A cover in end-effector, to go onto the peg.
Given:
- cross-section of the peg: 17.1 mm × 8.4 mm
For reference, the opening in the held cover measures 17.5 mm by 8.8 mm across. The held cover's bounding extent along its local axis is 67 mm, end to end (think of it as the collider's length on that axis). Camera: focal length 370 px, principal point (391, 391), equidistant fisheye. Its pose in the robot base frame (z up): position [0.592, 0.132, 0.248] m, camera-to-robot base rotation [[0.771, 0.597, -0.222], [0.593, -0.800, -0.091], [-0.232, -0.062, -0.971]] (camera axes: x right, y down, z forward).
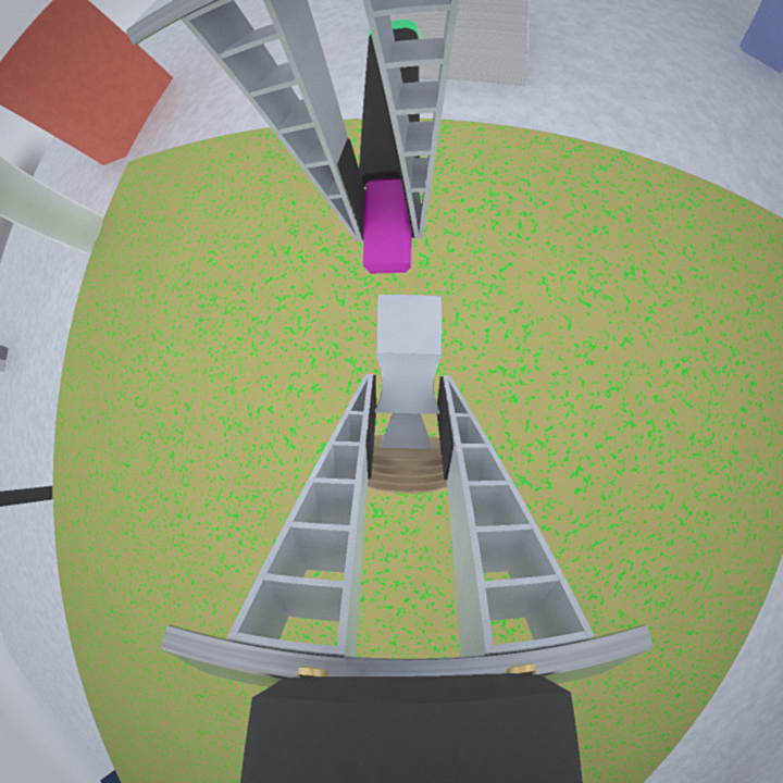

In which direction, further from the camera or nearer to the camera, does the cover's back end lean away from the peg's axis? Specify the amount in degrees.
0.0°

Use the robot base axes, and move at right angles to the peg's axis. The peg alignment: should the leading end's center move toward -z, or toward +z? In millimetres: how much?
8.2 mm +z

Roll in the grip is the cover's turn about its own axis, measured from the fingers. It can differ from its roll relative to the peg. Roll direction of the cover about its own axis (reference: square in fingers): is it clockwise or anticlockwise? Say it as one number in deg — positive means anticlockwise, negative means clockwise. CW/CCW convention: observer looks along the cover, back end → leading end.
0.0

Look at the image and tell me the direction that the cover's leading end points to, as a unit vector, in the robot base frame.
[-0.56, 0.82, 0.14]

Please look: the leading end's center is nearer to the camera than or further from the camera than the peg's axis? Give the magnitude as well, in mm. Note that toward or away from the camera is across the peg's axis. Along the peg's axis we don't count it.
6.6 mm further

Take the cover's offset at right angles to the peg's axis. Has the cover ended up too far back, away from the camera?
Yes

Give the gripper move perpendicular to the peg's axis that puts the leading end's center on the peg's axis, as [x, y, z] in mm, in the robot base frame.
[-4.8, -4.7, 8.2]

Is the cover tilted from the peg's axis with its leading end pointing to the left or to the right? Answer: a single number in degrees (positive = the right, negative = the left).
0.0

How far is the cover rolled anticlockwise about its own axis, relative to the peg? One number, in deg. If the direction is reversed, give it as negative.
-10.9

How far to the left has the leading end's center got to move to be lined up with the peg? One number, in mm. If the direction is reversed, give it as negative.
+8.3

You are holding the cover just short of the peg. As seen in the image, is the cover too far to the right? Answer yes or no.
Yes
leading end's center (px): (409, 298)
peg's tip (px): (387, 271)
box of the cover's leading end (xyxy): [378, 294, 442, 302]
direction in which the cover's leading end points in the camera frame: [0.02, -1.00, -0.08]
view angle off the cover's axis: 80.2°
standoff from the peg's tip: 8.3 mm
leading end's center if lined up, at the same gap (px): (386, 294)
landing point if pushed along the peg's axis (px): (409, 276)
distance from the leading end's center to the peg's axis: 10.6 mm
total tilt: 0.0°
